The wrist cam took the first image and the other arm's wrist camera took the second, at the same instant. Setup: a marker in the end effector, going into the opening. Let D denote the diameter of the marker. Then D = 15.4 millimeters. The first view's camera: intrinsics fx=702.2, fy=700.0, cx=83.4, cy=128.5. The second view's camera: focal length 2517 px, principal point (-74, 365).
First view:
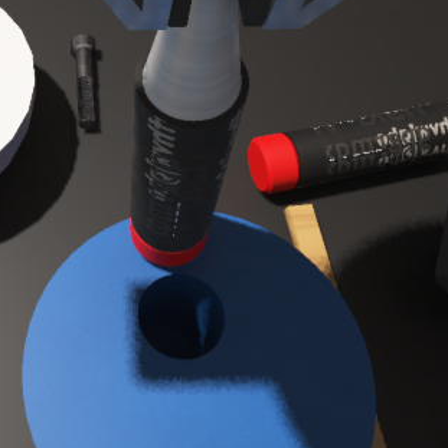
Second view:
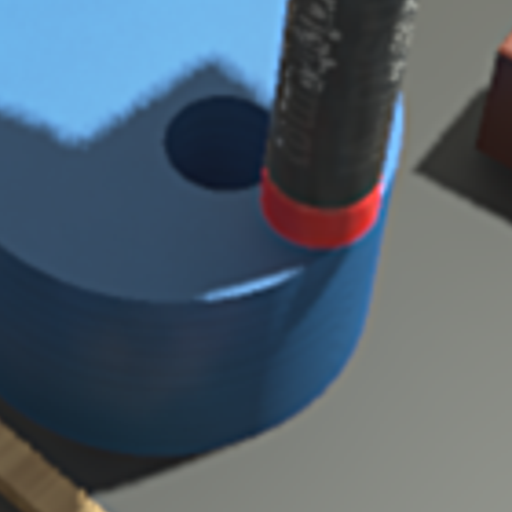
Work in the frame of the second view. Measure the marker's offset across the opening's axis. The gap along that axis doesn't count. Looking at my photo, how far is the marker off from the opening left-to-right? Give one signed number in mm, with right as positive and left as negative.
+13.3 mm
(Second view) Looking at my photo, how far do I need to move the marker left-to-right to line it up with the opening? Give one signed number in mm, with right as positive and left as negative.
-13.3 mm
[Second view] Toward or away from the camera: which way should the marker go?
Away from the camera
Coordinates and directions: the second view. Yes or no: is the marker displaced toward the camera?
Yes
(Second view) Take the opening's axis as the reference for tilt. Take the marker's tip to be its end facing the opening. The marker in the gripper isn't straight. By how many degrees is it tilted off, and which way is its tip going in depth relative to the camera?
3°, tip toward the camera
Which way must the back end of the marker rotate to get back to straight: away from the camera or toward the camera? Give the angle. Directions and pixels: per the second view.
Toward the camera, 3°
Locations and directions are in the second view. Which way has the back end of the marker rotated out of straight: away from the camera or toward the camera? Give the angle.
Away from the camera, 3°
